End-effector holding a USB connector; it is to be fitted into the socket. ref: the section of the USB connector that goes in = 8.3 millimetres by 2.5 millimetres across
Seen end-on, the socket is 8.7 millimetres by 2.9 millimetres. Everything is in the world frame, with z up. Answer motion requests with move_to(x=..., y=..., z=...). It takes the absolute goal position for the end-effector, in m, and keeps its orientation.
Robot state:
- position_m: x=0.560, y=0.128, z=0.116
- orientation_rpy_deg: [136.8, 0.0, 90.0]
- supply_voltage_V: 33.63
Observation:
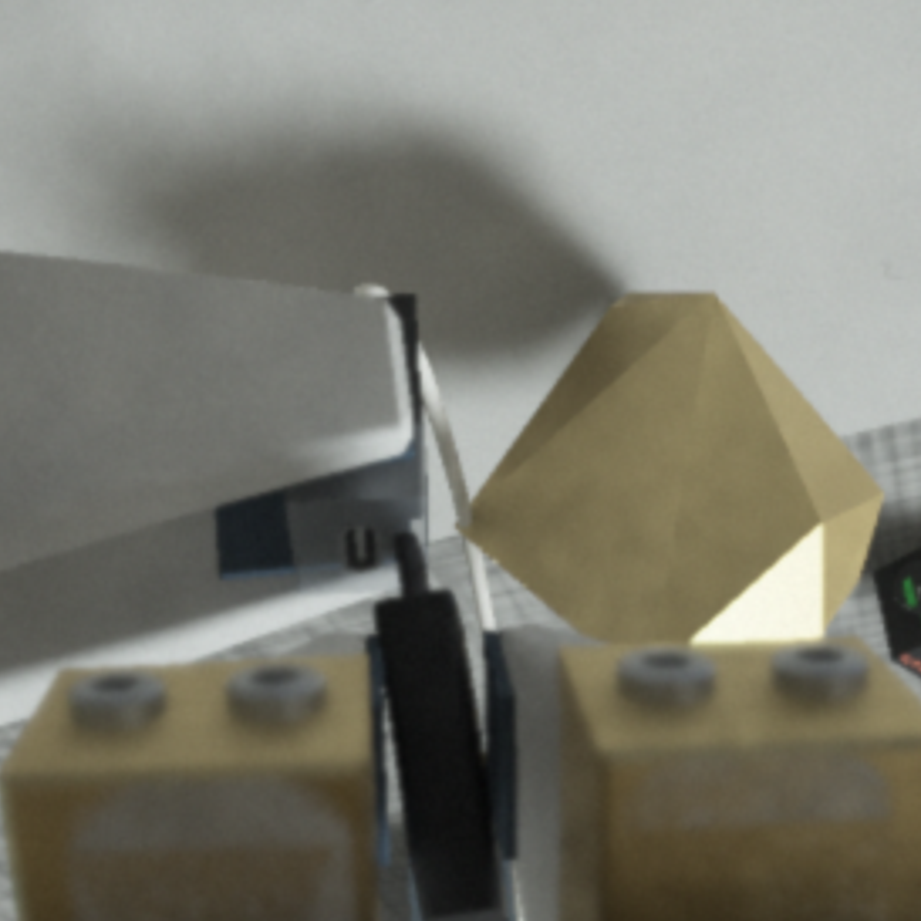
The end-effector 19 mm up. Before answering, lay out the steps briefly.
Now at x=0.560, y=0.128, z=0.116
Move by x=0.000, y=0.000, z=0.019
x: 0.560 + 0.000 = 0.560
y: 0.128 + 0.000 = 0.128
z: 0.116 + 0.019 = 0.135
=> move_to(x=0.560, y=0.128, z=0.135)
